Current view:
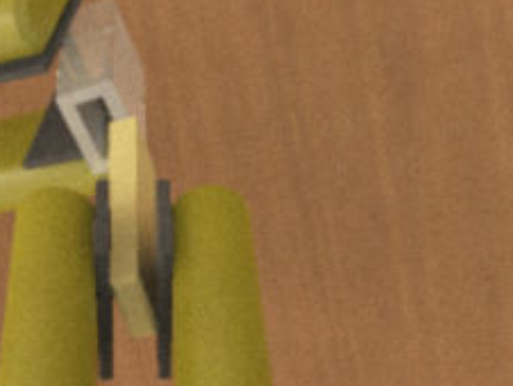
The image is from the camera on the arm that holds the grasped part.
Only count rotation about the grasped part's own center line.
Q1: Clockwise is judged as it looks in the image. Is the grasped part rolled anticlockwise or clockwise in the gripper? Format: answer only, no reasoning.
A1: Anticlockwise
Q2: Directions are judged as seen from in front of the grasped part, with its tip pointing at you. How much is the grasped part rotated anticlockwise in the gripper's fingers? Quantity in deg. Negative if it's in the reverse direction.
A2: -16
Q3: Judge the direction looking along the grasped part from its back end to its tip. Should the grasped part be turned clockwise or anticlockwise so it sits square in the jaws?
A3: Clockwise
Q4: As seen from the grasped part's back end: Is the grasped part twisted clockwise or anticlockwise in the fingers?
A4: Anticlockwise
